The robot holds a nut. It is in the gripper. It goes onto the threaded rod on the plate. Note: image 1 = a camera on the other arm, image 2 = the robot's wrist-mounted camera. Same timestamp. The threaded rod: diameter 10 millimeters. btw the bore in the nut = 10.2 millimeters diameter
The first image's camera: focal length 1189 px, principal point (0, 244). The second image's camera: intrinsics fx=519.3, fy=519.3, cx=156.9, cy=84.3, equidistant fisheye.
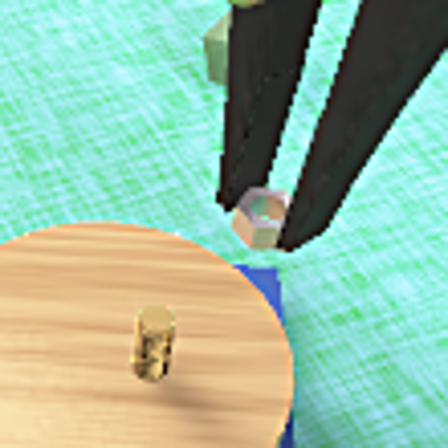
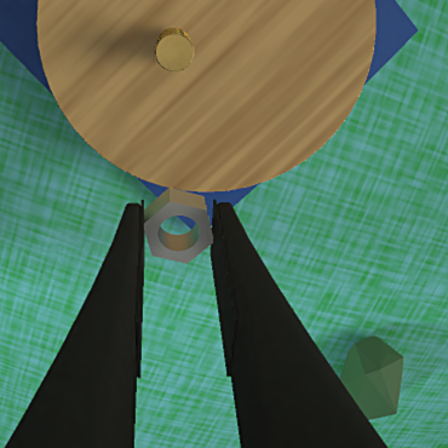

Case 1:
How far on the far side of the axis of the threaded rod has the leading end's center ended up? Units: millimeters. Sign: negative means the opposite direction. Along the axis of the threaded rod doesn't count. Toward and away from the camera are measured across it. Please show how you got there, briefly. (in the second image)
The second image: leading end at (177, 217), threaded rod at (174, 52)
The first image: leading end at (264, 230), threaded rod at (156, 318)
Let g be the gap along the axis, d the offset away from the second image's camera, and s the offset to the right in the second image
s ≈ -1.3 mm
In the second image it looks 42.8 mm out along the axis: 0.11 g + 0.99 d + 0.05 s = 42.8
In the first image it looks 28.0 mm out along the axis: 0.63 g + 0.63 d + 0.44 s = 28.0
Solving: g = 2.3 mm, d = 43.0 mm
=> 43.0
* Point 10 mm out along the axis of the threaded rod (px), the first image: (160, 293)
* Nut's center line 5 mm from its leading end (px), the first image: (268, 217)
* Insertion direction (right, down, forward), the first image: [0.01, 0.67, 0.74]
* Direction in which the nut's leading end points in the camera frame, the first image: [-0.02, 0.71, 0.70]
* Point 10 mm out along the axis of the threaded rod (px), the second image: (175, 57)
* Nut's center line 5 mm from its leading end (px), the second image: (178, 226)
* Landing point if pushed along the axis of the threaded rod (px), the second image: (177, 214)
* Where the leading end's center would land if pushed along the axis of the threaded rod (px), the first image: (263, 235)
